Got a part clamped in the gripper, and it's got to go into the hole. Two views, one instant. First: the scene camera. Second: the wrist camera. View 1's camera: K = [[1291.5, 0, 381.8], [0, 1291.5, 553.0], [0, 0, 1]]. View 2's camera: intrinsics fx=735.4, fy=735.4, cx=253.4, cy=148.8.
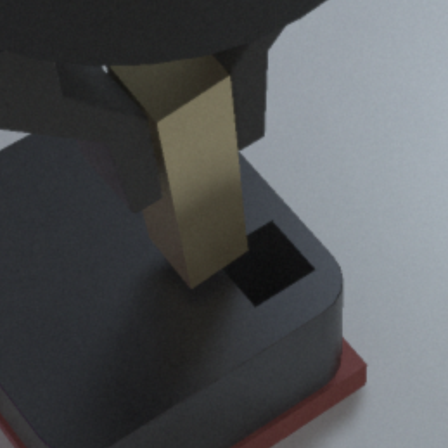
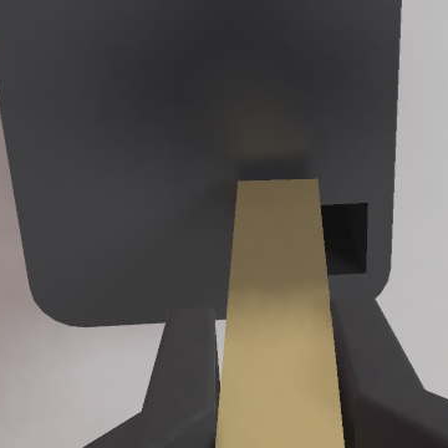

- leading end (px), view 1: (198, 244)
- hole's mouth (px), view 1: (263, 263)
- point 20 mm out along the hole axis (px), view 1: (259, 204)
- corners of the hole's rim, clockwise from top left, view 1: (211, 256), (272, 219), (316, 269), (255, 307)
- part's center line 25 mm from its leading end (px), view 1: (187, 181)
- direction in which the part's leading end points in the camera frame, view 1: [-0.05, 0.24, 0.97]
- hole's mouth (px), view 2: (327, 240)
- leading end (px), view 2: (279, 213)
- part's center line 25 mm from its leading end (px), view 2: (279, 299)
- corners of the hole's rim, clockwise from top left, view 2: (287, 206), (368, 202), (366, 273), (288, 277)
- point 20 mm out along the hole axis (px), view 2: (343, 295)
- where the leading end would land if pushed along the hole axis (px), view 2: (277, 202)
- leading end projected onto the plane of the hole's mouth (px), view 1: (200, 257)
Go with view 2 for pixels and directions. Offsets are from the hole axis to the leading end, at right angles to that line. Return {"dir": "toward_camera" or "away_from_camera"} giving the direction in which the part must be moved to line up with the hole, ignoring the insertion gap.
{"dir": "away_from_camera"}
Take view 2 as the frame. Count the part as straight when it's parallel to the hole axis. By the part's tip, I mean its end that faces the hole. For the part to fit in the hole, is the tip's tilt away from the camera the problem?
No
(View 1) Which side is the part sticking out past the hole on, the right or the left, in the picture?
left
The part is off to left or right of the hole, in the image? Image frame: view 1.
Left
